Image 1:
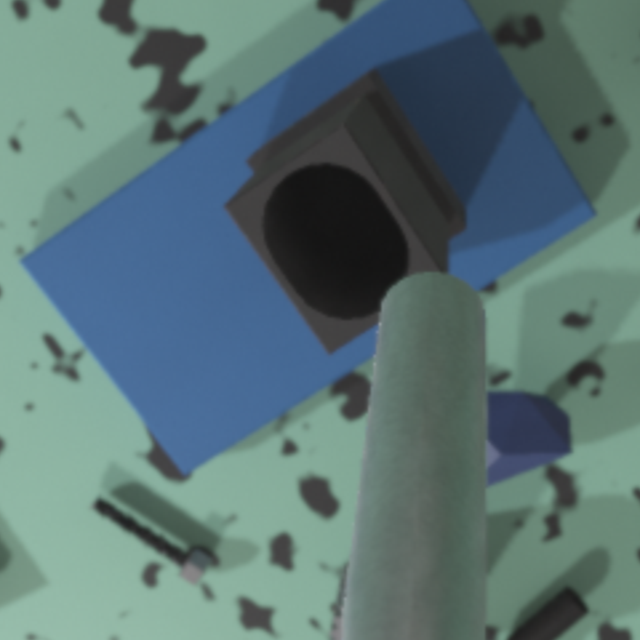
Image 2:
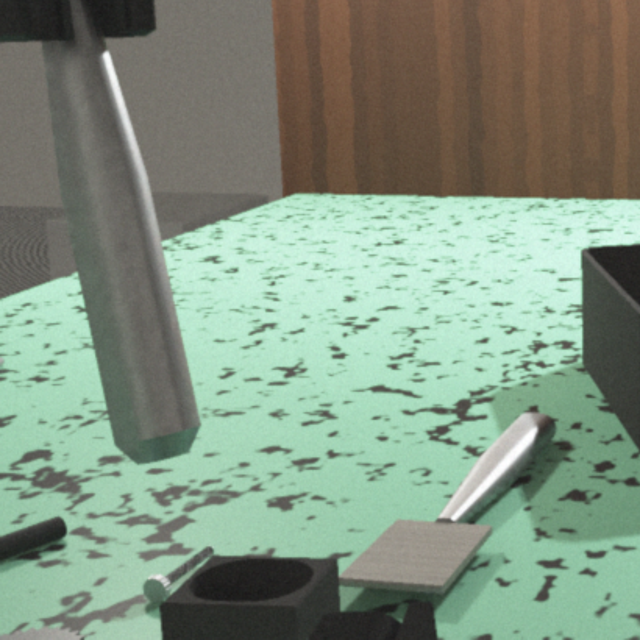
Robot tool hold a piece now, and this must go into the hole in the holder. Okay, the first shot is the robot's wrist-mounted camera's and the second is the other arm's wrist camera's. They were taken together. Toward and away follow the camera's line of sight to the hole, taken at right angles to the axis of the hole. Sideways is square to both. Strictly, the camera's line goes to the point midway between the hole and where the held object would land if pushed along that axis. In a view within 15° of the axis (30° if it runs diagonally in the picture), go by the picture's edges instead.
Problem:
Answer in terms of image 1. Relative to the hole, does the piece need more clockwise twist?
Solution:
No.
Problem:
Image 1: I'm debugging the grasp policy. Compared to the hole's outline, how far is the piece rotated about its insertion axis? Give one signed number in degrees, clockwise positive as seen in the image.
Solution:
33°
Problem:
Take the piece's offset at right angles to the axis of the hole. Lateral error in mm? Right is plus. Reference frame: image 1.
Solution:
12.8 mm
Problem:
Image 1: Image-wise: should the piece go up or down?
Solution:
Up
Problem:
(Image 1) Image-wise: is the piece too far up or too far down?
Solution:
Too far down
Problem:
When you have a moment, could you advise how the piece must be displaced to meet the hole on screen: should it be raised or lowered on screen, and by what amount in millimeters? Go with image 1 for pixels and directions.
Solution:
Raised, 2.5 mm
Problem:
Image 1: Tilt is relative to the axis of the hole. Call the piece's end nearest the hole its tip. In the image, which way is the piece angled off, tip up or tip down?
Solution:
Tip up
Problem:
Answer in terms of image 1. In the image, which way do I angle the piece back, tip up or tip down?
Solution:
Tip down
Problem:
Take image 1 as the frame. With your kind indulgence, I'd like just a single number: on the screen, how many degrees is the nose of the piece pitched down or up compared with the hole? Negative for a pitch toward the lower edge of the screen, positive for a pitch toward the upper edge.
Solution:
+17°
